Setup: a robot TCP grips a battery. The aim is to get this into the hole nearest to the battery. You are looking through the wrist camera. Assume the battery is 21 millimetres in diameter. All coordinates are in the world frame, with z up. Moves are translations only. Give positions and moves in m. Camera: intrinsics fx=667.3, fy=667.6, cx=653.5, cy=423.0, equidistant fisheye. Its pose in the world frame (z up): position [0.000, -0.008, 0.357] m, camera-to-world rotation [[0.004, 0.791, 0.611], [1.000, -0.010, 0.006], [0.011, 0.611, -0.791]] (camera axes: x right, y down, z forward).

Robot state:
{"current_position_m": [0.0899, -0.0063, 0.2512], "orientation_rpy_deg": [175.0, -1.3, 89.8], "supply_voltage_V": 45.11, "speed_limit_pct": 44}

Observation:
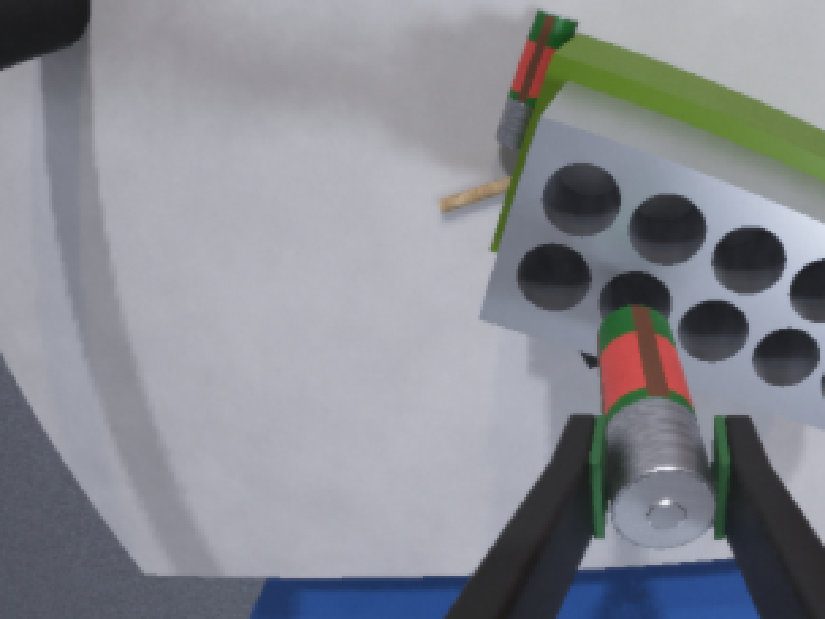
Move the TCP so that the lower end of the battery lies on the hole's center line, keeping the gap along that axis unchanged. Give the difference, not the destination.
[0.0002, 0.0000, 0.0000]
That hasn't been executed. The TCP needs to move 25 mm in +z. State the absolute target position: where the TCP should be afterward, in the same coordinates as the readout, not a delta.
[0.0899, -0.0063, 0.2762]
